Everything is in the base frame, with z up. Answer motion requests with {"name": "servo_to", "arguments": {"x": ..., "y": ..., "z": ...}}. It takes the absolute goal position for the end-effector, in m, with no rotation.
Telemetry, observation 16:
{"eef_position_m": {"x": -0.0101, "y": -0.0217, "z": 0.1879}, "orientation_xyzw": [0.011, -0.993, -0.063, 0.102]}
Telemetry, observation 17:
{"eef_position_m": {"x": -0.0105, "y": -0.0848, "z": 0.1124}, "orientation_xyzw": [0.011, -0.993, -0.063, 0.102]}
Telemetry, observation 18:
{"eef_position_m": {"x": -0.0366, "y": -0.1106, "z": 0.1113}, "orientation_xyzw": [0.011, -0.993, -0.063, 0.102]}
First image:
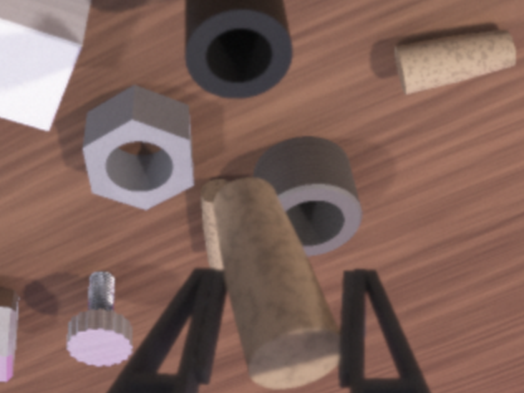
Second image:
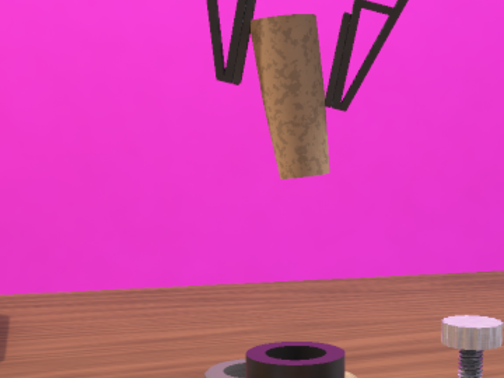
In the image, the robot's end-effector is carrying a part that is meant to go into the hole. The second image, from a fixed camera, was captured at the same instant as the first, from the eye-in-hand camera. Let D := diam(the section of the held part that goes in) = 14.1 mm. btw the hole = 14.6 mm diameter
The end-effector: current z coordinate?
0.1113

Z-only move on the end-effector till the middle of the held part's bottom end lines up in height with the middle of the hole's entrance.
{"name": "servo_to", "arguments": {"x": -0.0366, "y": -0.1106, "z": 0.0696}}
